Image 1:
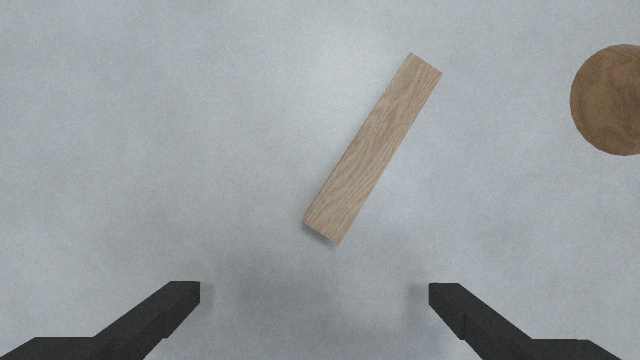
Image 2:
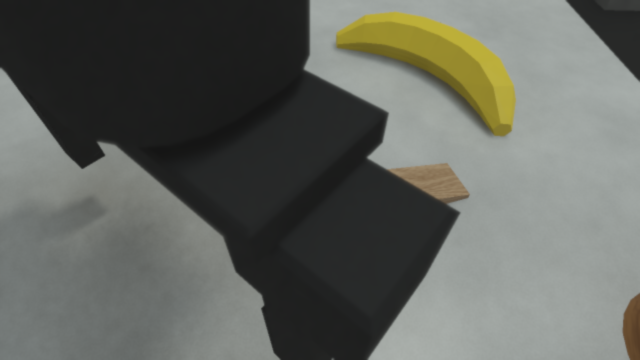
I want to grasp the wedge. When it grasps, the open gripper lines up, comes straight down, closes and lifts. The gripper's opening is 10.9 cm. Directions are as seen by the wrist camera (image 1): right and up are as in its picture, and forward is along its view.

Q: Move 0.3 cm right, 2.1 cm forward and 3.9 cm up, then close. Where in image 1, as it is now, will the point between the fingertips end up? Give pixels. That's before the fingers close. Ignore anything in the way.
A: [321, 207]

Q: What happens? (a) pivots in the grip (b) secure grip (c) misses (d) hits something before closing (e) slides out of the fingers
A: b

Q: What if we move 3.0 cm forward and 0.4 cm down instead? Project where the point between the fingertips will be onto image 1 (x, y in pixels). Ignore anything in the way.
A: [315, 281]

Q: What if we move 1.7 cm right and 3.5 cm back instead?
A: [358, 324]

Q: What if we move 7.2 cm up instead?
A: [314, 141]

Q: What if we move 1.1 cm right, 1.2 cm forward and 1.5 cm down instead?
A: [336, 313]
